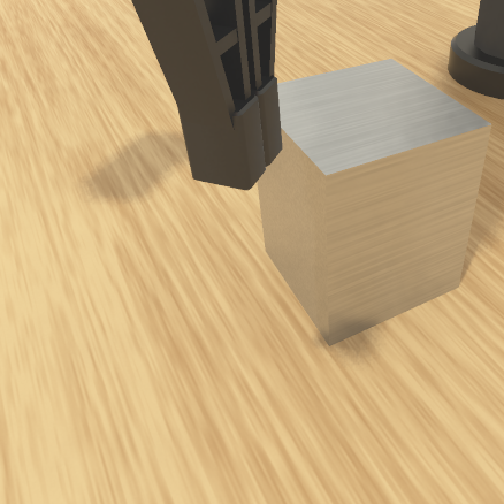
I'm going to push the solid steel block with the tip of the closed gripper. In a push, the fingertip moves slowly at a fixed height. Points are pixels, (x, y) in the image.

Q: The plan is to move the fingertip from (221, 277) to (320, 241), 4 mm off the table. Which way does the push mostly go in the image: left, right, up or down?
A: right

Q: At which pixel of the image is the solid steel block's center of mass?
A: (361, 197)

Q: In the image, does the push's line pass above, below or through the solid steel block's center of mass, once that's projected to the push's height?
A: Above it

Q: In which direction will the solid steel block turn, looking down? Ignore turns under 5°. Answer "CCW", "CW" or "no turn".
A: CW
